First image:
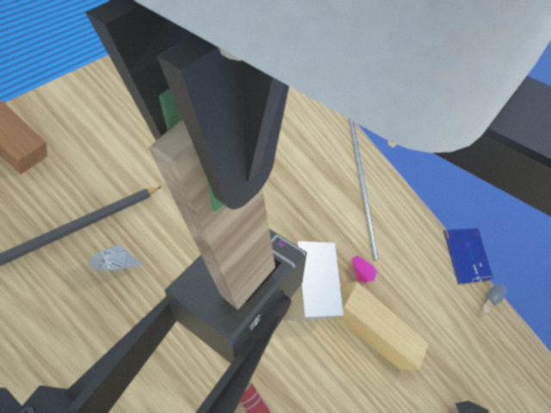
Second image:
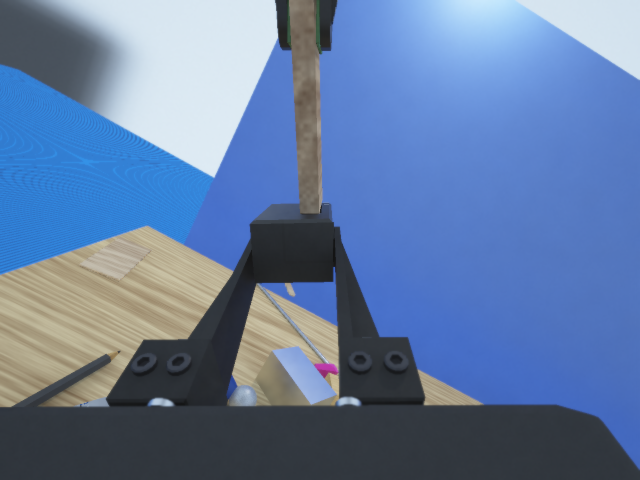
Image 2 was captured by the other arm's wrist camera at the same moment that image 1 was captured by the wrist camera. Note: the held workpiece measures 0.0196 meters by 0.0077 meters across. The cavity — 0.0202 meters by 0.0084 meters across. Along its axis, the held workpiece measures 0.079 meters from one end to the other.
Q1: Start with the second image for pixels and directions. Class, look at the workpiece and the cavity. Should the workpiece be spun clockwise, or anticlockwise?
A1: anticlockwise
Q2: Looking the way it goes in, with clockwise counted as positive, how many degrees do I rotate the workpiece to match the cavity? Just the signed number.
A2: -3
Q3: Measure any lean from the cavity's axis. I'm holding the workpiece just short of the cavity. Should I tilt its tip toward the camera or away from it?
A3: Toward the camera.
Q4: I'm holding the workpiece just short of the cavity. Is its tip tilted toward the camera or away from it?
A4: Away from the camera.
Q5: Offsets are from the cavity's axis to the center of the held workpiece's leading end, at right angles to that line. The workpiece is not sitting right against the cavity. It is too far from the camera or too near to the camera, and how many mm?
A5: Too near to the camera, by 4.1 mm.
